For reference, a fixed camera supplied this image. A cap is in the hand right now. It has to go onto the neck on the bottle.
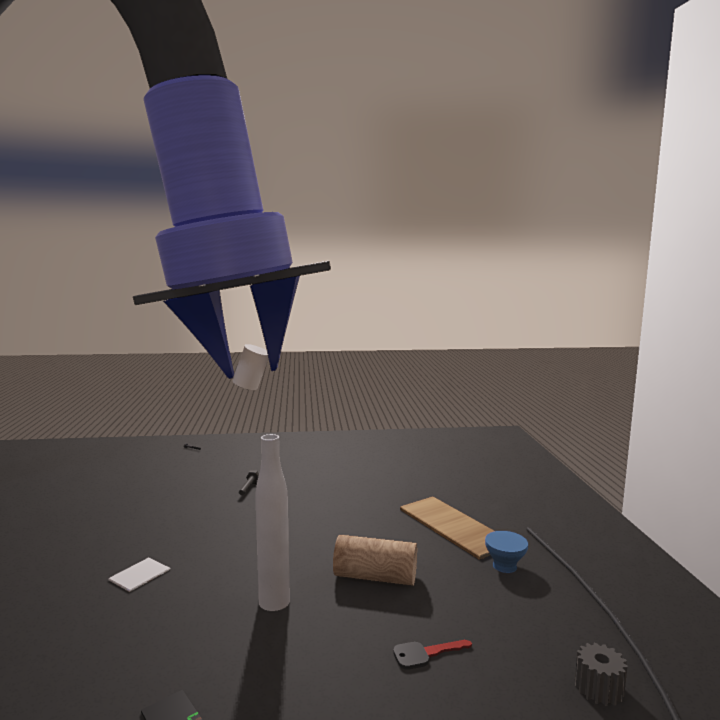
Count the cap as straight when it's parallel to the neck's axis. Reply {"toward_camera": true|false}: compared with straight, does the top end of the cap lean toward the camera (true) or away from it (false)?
{"toward_camera": true}

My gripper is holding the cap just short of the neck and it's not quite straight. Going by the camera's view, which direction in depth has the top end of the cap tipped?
Toward the camera

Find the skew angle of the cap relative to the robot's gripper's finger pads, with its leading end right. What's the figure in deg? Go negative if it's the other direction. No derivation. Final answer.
-31.5

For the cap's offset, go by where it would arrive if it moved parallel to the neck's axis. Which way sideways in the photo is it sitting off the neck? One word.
left

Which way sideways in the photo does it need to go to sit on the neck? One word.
right

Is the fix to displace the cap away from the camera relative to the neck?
Yes

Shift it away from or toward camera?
Away

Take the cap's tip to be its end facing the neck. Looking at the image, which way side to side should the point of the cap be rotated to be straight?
Right

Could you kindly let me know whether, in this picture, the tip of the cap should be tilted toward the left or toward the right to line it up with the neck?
The tip should be tilted toward the right.
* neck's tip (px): [269, 437]
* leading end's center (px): [244, 384]
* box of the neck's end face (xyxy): [260, 434, 279, 440]
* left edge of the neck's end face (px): [260, 437]
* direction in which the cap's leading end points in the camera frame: [-0.37, 0.91, 0.20]
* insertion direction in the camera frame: [-0.01, 0.98, 0.20]

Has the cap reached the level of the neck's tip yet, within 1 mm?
no
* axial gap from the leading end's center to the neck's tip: 40 mm
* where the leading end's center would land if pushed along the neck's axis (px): [246, 441]
